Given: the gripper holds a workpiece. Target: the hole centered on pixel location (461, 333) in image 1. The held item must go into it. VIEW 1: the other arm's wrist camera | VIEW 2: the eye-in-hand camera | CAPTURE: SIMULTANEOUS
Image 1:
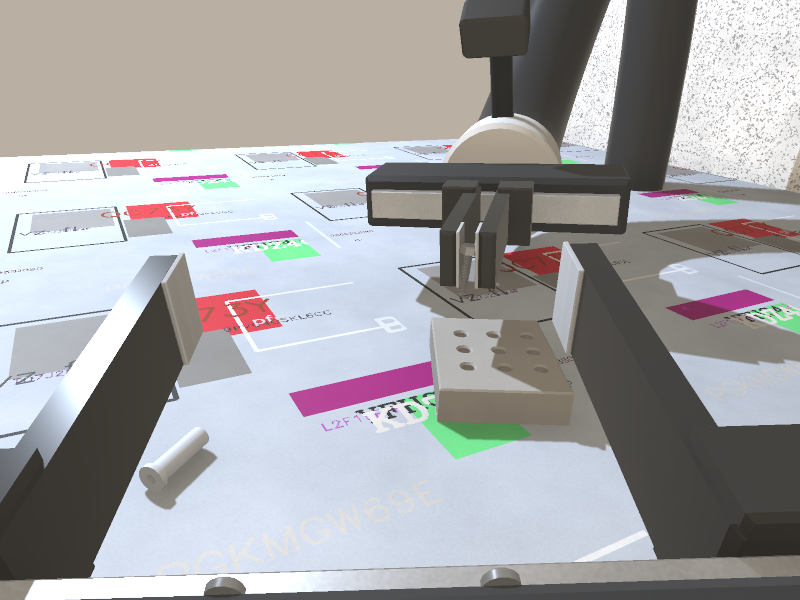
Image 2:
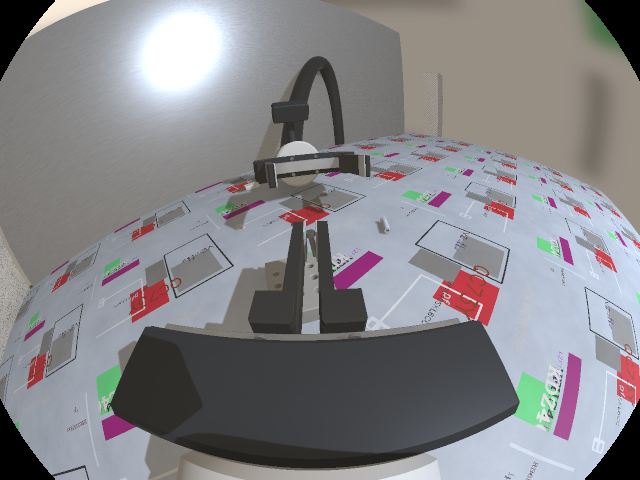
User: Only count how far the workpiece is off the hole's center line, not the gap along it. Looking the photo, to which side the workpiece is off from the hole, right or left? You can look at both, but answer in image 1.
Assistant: Left

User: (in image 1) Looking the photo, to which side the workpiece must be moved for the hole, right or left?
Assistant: Right

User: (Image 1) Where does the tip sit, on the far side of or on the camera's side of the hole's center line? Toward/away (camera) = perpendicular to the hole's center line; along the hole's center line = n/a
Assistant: Camera's side

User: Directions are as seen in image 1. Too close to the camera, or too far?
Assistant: Too close.
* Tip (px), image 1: [461, 293]
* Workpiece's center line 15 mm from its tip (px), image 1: [467, 259]
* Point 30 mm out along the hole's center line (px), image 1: [466, 271]
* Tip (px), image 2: [315, 255]
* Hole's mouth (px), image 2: [318, 289]
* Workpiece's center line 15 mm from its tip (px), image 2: [311, 238]
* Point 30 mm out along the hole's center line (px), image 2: [314, 258]
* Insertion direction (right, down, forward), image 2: [0.09, 0.83, 0.55]
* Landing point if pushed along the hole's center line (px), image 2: [318, 279]
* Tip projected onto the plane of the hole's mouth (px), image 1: [457, 344]
